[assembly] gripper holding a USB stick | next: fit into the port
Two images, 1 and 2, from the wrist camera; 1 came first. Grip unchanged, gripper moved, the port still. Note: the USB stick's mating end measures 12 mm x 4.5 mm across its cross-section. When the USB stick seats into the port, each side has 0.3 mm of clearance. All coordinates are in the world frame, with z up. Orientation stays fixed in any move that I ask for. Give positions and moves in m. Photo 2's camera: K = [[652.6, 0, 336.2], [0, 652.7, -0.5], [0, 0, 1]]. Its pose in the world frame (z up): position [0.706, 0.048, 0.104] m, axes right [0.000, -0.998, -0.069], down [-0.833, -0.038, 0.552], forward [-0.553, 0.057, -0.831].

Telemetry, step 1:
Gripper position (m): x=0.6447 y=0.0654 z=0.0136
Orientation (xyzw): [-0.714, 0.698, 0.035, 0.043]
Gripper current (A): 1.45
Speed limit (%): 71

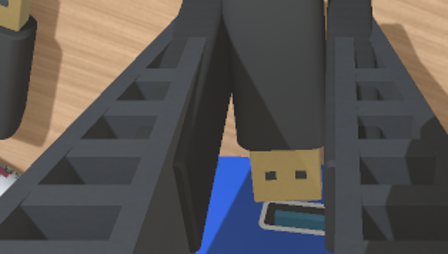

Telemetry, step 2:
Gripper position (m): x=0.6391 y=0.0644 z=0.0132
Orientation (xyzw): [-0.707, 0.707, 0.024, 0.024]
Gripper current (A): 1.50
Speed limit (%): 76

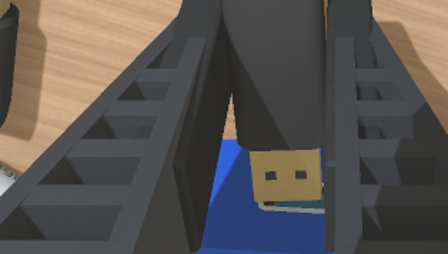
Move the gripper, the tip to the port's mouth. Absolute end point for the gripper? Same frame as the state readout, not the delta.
x=0.6383 y=0.0625 z=0.0131
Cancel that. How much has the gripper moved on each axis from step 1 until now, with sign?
x=-0.0056 y=-0.0010 z=-0.0004
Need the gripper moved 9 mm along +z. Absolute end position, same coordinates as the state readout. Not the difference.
x=0.6391 y=0.0644 z=0.0222
